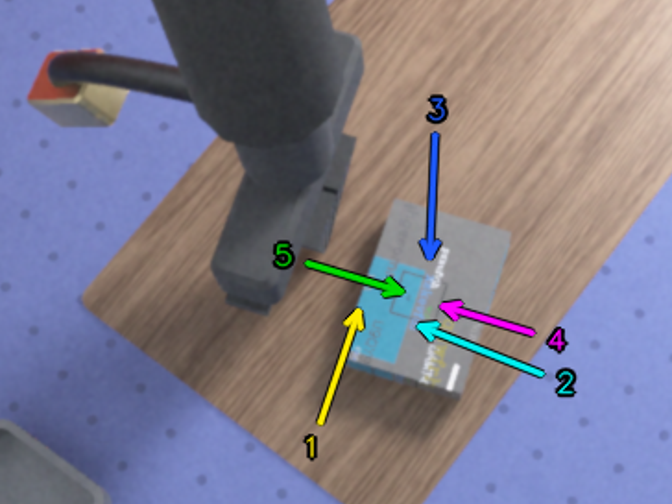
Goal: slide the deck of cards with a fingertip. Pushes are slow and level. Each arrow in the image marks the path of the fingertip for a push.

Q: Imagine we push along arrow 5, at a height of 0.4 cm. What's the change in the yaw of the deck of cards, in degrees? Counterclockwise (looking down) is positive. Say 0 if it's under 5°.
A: 0
